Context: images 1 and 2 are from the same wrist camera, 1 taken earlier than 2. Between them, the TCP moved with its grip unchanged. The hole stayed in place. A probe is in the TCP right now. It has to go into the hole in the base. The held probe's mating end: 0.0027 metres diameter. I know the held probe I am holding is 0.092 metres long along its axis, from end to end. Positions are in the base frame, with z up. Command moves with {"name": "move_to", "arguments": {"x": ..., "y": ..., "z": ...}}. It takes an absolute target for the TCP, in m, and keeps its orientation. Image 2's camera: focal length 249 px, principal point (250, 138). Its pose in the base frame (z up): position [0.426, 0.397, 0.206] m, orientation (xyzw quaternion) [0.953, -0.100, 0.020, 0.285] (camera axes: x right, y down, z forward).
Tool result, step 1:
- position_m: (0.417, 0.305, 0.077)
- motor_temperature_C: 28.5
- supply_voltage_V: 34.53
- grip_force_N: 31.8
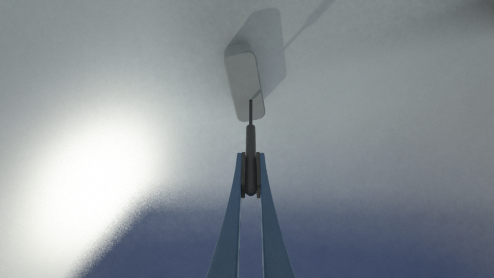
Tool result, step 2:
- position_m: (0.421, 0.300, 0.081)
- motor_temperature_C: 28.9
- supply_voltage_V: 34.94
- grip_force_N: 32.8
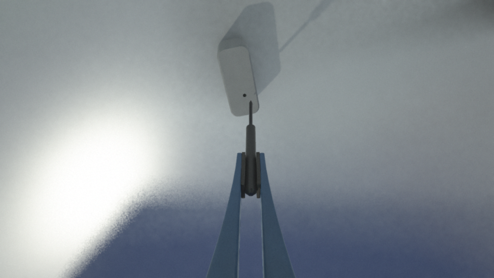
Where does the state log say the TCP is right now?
(0.421, 0.300, 0.081)

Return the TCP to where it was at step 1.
{"name": "move_to", "arguments": {"x": 0.417, "y": 0.305, "z": 0.077}}

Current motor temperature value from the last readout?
28.9 C
